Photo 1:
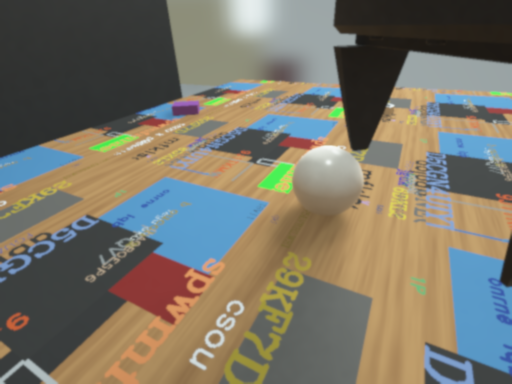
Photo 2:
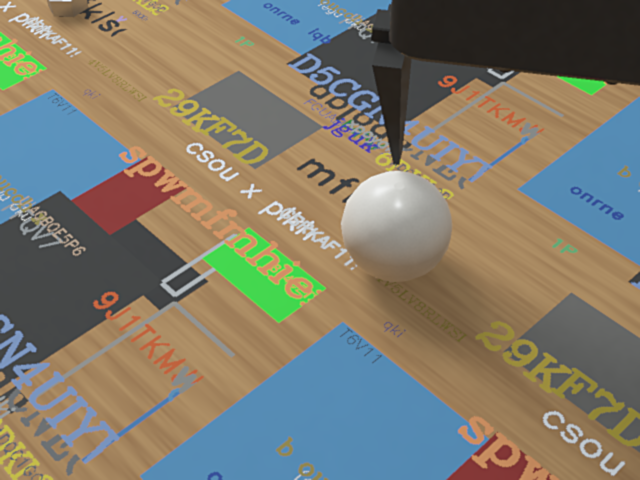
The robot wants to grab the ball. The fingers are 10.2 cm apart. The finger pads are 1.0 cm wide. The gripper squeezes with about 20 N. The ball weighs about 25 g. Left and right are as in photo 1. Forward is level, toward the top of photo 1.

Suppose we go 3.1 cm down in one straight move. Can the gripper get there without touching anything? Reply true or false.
false
